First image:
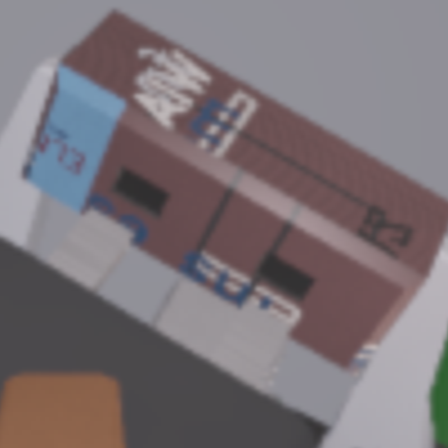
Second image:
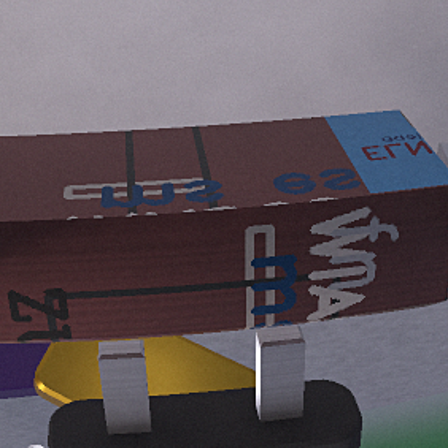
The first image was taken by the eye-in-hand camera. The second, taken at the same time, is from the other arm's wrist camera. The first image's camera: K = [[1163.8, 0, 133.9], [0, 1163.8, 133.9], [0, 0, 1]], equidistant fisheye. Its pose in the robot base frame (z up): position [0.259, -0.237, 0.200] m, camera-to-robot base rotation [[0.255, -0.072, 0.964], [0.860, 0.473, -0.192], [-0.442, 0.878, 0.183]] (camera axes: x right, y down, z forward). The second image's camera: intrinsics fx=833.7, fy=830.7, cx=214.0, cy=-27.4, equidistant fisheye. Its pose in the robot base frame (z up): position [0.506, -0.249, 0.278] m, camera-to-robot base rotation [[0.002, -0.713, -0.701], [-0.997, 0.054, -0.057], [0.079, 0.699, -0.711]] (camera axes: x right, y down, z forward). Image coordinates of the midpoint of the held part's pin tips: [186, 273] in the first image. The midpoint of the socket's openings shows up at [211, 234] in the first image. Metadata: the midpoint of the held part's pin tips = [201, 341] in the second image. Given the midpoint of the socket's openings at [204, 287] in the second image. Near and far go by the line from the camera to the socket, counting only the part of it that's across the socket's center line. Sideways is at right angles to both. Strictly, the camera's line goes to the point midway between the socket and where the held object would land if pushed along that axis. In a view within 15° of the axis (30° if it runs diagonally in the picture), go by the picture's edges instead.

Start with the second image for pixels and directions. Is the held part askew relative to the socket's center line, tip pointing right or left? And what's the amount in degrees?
0.0°

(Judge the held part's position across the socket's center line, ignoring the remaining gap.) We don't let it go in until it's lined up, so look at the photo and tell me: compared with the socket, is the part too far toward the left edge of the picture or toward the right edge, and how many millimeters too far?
Toward the left edge, 0.7 mm

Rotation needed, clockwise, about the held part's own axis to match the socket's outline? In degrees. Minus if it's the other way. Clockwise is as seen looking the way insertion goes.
0.0

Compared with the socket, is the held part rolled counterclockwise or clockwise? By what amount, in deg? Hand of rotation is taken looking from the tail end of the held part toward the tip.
0.0°

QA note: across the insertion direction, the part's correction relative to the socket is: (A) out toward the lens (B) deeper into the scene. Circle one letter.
A

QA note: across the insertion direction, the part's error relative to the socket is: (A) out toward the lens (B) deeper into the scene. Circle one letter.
B

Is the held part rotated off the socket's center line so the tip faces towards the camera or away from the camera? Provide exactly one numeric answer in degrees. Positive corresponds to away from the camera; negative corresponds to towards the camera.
+0.6
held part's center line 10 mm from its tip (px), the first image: [151, 326]
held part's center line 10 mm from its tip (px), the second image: [203, 394]
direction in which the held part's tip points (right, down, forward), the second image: [-0.03, -0.97, -0.22]
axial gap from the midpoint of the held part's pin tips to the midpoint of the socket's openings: 11.8 mm
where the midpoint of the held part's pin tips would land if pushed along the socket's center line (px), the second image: [198, 272]
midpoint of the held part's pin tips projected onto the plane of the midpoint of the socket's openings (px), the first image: [223, 218]
